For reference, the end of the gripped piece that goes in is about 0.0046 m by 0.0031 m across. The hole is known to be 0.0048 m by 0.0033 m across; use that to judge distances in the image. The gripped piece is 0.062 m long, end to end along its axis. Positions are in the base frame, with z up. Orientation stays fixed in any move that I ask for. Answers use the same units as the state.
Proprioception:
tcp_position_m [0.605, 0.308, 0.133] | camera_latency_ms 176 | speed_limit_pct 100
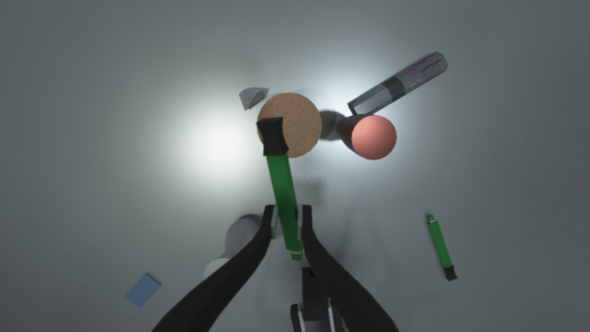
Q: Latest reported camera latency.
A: 176 ms
